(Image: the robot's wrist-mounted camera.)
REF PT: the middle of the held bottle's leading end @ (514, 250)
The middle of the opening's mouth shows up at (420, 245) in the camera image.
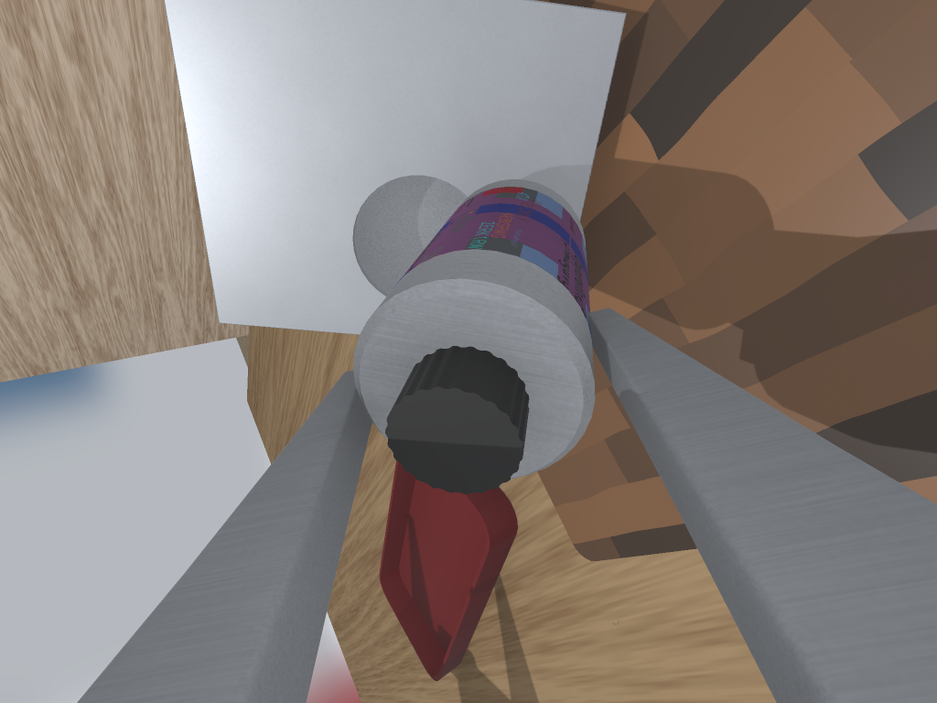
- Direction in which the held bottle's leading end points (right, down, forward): [0.19, -0.52, 0.84]
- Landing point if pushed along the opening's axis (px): (509, 236)
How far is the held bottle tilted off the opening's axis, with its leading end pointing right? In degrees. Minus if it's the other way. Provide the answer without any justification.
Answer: 12
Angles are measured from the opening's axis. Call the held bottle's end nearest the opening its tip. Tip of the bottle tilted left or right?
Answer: Right
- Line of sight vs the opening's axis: 17 degrees
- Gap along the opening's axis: 16 mm
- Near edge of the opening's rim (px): (412, 175)
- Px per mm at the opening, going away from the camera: 2.8
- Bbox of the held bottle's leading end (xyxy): [453, 184, 578, 306]
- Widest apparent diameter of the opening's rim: 136 px
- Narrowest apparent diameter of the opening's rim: 129 px
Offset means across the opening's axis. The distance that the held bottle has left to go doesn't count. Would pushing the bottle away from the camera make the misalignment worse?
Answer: No
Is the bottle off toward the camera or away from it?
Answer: toward
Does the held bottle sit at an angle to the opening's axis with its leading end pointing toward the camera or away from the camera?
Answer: Toward
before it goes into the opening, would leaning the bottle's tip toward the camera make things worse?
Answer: yes
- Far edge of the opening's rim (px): (426, 306)
